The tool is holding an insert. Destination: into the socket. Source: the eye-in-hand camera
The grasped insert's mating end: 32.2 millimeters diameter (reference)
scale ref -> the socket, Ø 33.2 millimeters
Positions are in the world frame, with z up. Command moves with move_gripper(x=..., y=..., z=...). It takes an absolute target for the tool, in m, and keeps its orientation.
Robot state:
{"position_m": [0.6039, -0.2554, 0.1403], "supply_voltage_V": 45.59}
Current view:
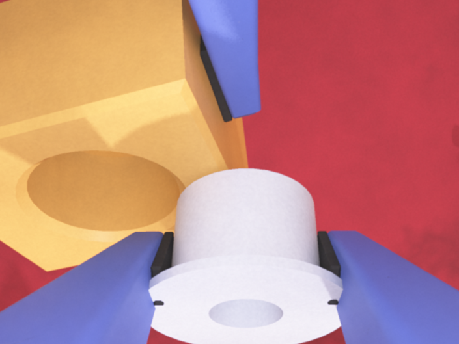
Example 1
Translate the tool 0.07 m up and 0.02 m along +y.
move_gripper(x=0.6039, y=-0.2354, z=0.2103)
